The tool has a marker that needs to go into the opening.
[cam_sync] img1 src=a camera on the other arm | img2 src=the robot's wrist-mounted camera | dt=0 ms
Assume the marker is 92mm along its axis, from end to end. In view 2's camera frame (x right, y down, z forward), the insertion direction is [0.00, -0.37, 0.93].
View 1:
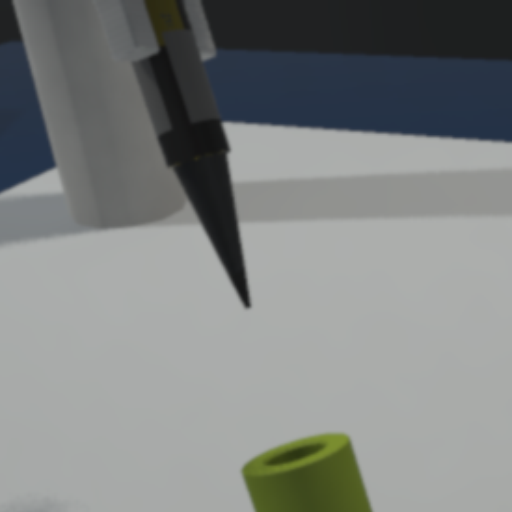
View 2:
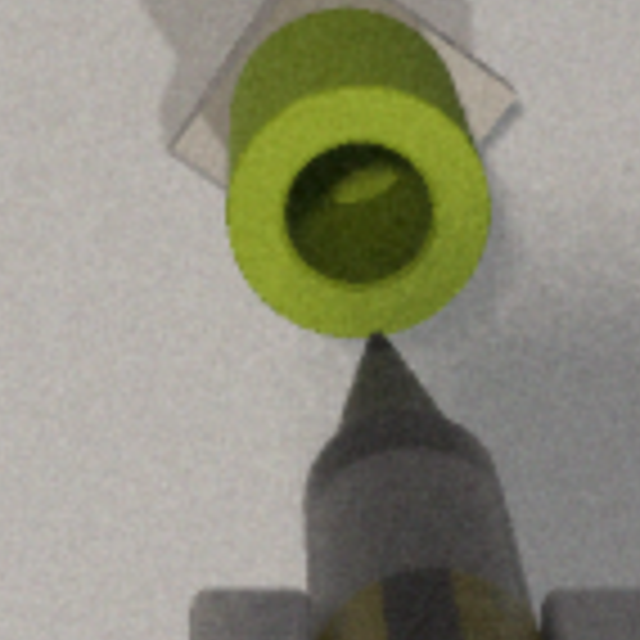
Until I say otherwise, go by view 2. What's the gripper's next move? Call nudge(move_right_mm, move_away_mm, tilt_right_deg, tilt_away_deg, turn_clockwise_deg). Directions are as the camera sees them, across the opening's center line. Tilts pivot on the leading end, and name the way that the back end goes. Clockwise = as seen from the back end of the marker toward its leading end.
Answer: nudge(0.0, 0.0, 0, 0, 0)
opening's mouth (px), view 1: [295, 452]
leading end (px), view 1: [248, 308]
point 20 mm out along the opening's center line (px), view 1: [274, 386]
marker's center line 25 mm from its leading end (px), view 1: [218, 218]
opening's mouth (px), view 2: [358, 215]
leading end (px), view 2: [376, 338]
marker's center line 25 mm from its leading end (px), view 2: [391, 432]
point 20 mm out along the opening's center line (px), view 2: [366, 267]
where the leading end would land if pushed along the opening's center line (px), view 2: [358, 215]
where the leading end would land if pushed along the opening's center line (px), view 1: [295, 452]
